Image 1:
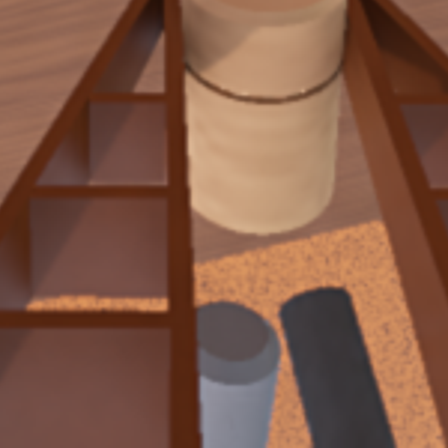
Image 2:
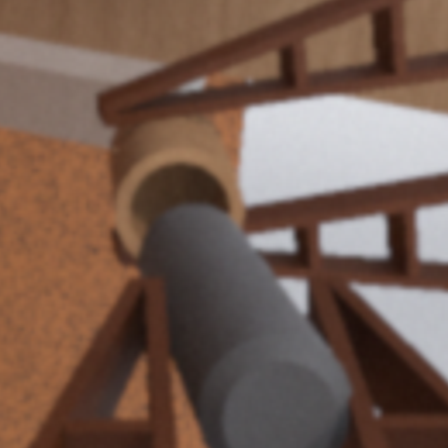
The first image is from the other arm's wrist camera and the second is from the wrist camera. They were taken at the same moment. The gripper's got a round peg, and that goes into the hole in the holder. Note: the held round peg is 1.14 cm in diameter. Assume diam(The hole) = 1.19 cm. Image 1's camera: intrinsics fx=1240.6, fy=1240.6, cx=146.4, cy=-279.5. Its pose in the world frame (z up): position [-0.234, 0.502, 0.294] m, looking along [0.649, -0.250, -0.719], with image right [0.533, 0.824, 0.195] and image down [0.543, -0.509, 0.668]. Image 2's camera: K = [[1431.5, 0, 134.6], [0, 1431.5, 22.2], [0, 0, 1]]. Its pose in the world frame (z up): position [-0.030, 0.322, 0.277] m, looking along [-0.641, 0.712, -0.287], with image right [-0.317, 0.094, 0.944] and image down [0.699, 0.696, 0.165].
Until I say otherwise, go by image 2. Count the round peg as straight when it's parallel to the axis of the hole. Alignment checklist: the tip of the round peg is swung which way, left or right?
left
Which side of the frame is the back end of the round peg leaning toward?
Right
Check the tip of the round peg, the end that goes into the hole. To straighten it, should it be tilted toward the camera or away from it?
Toward the camera
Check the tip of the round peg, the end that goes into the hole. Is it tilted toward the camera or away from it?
Away from it
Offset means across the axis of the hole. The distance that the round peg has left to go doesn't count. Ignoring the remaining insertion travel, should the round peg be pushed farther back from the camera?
Yes.
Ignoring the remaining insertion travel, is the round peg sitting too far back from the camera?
No.
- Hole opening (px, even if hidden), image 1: [256, 176]
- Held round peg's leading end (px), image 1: [229, 330]
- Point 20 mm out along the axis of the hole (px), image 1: [250, 327]
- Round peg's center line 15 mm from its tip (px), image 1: [215, 439]
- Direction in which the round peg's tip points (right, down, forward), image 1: [0.09, -0.95, -0.31]
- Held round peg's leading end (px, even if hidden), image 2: [191, 255]
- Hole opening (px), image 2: [179, 210]
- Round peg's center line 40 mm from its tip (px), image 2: [265, 390]
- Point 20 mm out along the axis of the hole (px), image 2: [195, 271]
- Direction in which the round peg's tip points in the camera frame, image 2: [-0.10, -0.09, 0.99]
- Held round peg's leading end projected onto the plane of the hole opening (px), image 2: [175, 194]
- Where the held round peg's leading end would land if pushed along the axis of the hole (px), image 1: [234, 174]
